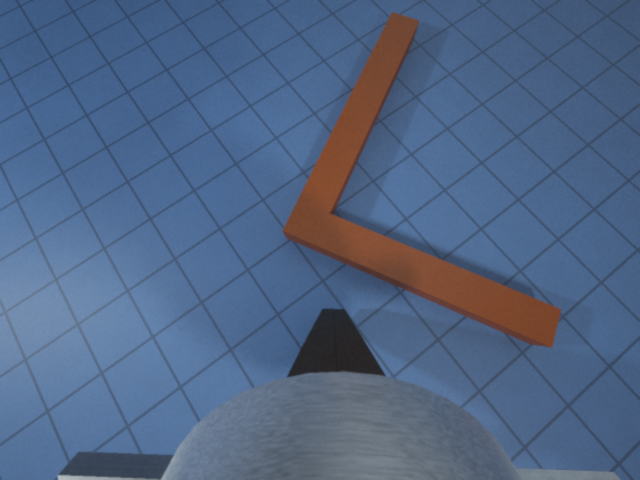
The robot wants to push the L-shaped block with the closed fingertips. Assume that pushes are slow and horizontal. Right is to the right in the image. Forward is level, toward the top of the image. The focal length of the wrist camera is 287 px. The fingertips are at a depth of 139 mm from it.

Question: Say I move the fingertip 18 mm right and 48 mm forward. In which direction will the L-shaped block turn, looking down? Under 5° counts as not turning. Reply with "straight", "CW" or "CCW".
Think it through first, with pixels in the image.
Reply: The push goes from (333, 317) to (367, 223).
In the image, it goes mostly up.
The center of mass is at (384, 183).
The push's line passes through the center of mass.
Pushing up, through the center of mass, slides it with almost no turn.
Answer: straight

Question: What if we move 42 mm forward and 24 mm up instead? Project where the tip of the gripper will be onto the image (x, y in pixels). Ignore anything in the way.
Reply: (333, 220)

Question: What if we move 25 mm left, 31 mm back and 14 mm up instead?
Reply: (273, 396)
